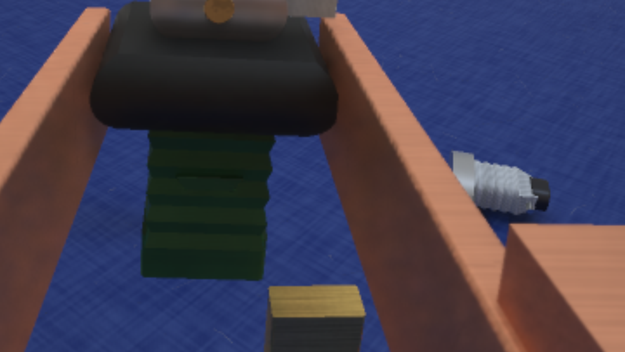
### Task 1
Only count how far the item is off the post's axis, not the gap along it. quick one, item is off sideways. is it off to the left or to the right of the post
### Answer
to the left

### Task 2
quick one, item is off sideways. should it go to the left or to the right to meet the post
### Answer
to the right

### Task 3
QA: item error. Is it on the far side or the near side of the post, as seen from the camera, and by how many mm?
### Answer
Far side, 7.9 mm

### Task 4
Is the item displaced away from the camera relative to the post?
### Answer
Yes

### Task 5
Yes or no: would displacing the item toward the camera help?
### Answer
Yes

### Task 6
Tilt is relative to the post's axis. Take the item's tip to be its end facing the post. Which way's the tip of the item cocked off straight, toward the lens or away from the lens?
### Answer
Toward

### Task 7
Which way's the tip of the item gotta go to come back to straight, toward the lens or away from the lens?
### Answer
Away
